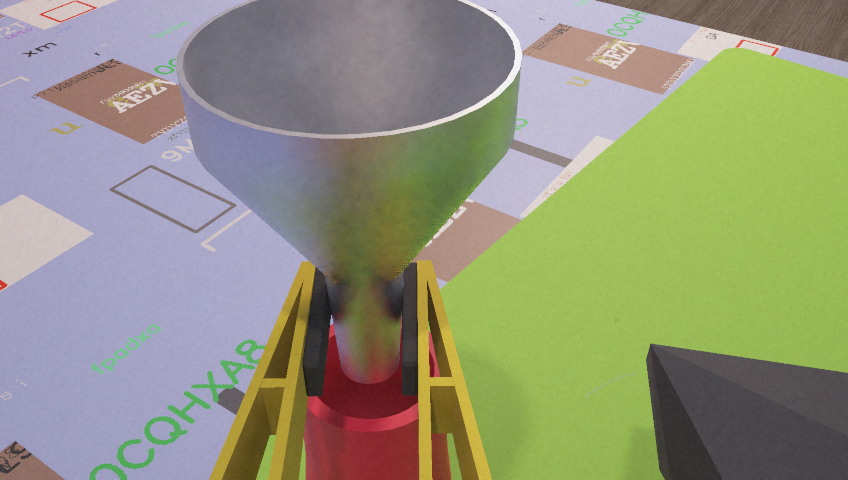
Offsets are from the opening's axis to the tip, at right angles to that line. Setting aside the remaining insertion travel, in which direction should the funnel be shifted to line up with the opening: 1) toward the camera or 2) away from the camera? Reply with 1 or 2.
2
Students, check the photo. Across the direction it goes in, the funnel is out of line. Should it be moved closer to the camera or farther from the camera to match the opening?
Farther
